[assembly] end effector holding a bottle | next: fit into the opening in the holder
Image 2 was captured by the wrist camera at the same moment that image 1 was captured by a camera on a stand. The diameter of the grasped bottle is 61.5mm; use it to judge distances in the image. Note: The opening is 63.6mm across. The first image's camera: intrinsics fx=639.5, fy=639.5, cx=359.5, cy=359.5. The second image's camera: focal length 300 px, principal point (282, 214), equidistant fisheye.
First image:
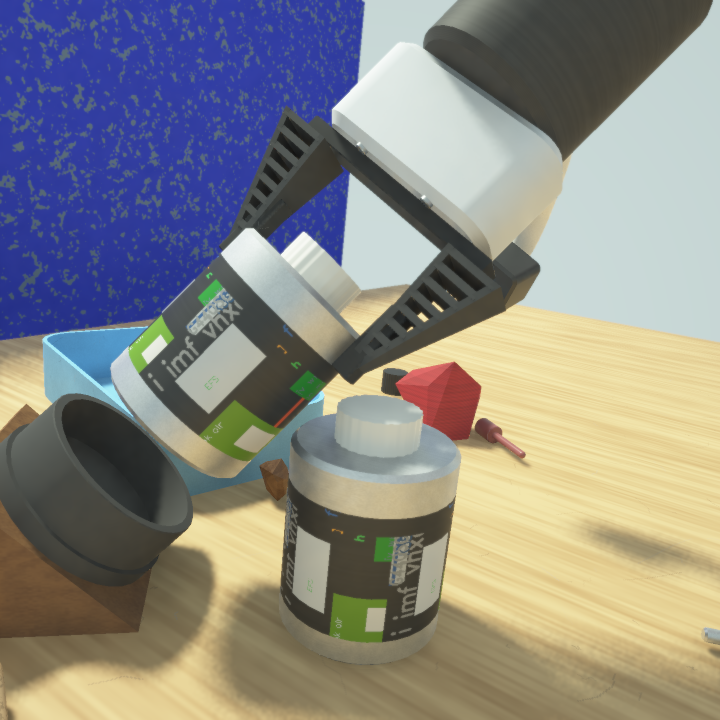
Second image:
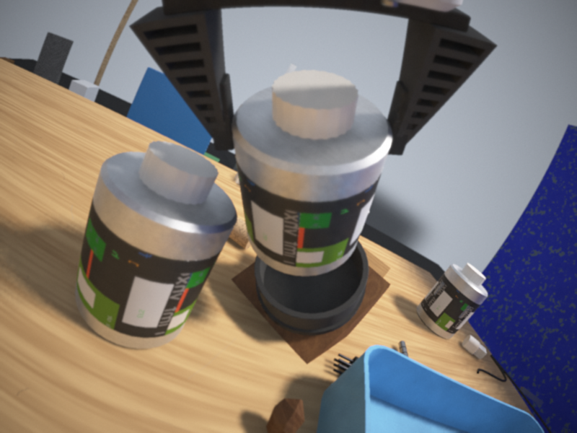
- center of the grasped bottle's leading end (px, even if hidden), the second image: (302, 227)
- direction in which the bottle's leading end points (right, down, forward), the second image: [0.00, 0.62, 0.79]
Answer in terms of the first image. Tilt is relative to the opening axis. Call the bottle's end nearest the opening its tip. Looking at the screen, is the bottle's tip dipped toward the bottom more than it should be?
Yes
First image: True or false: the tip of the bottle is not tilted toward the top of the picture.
True
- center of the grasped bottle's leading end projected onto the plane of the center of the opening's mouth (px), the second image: (303, 252)
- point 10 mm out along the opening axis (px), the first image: (147, 443)
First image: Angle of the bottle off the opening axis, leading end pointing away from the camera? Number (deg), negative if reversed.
-2
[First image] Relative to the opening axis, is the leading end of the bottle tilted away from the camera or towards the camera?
towards
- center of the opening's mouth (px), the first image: (128, 460)
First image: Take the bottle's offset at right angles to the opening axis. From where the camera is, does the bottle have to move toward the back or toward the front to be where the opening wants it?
back
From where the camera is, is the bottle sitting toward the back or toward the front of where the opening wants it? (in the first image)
front
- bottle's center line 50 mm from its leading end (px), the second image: (309, 158)
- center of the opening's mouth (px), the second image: (311, 264)
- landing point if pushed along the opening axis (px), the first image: (121, 468)
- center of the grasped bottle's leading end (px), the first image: (173, 421)
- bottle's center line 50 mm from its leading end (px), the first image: (268, 327)
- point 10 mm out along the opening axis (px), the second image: (312, 256)
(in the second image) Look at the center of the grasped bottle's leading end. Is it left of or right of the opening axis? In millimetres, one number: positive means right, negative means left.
-5.4
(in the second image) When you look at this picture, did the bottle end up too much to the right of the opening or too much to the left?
left
